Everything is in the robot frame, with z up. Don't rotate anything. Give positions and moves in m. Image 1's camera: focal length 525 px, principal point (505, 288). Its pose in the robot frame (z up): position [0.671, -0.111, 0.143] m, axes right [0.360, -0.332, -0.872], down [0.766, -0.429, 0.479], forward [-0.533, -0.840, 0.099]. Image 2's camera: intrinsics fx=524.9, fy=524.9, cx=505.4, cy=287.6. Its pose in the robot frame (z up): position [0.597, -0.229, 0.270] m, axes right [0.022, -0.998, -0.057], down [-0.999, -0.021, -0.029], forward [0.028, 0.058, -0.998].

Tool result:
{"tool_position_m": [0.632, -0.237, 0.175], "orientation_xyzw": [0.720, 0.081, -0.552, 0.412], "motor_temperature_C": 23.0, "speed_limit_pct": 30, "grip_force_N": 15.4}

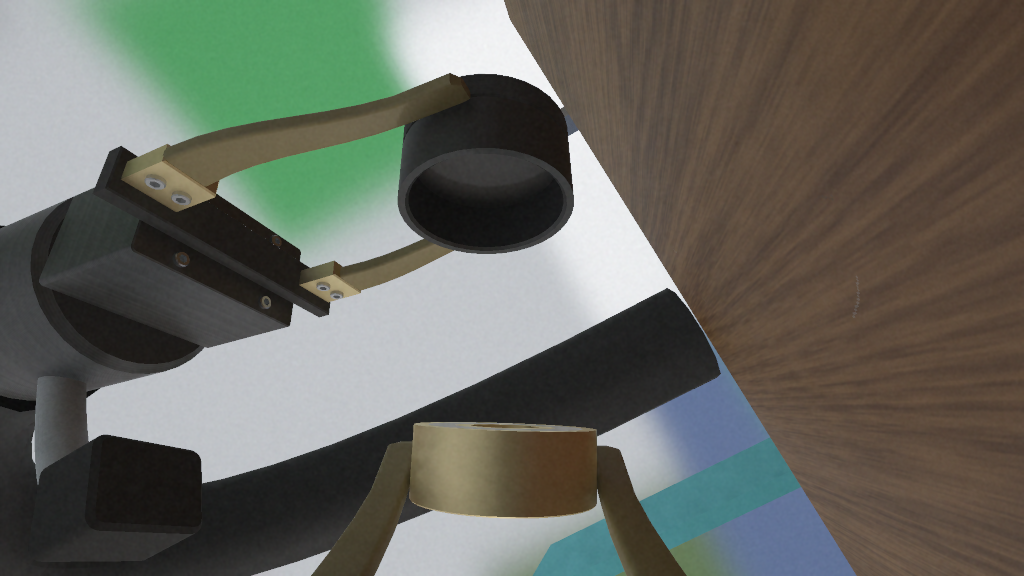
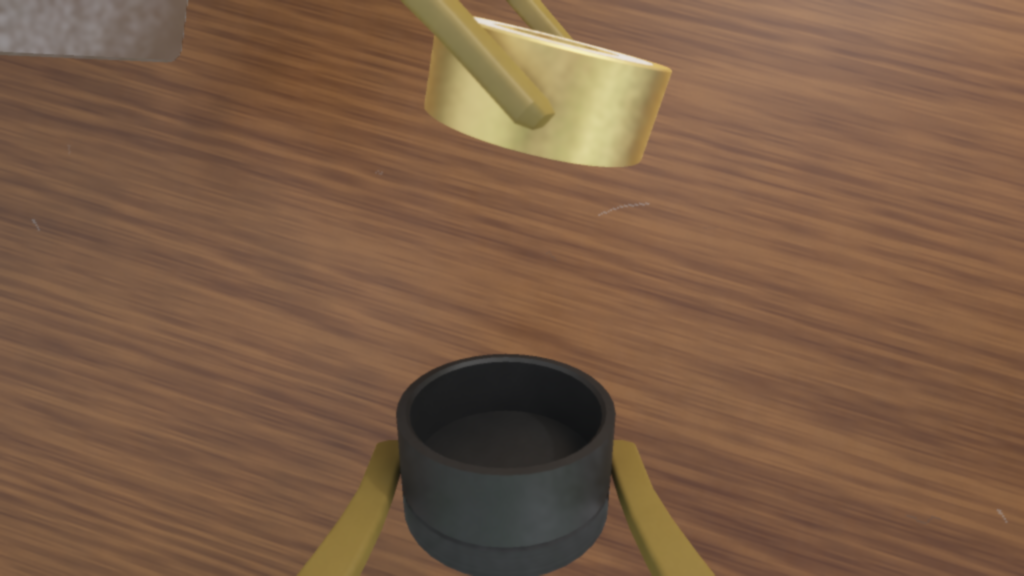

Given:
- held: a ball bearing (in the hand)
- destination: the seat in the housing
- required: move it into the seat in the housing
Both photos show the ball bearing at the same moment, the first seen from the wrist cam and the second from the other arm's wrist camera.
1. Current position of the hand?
[0.632, -0.237, 0.175]
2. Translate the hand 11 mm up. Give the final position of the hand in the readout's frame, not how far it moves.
[0.632, -0.237, 0.186]
